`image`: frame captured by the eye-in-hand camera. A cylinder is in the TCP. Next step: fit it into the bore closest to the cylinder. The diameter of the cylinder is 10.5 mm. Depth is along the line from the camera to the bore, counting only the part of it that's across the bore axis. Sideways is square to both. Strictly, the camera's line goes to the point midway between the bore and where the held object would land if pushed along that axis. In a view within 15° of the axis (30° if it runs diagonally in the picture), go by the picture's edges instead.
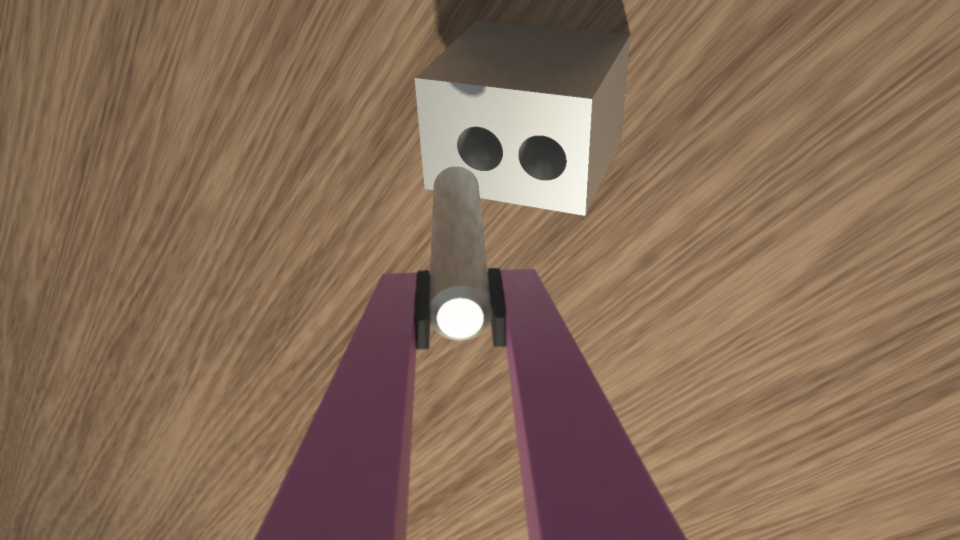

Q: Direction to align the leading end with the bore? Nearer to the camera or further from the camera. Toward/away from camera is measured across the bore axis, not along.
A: further
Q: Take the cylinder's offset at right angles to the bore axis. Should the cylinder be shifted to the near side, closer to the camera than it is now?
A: No
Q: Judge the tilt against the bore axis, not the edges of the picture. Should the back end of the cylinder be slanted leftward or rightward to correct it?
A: It should be slanted leftward.
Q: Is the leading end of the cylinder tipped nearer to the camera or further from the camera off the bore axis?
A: further
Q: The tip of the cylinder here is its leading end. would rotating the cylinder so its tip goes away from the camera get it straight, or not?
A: no
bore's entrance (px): (479, 149)
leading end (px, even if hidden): (456, 185)
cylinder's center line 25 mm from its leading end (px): (457, 229)
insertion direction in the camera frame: [0.35, -0.57, 0.74]
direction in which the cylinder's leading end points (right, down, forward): [-0.04, -0.46, 0.89]
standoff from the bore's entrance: 23.1 mm
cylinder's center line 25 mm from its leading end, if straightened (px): (411, 243)
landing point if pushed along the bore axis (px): (489, 141)
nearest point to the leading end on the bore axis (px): (445, 193)
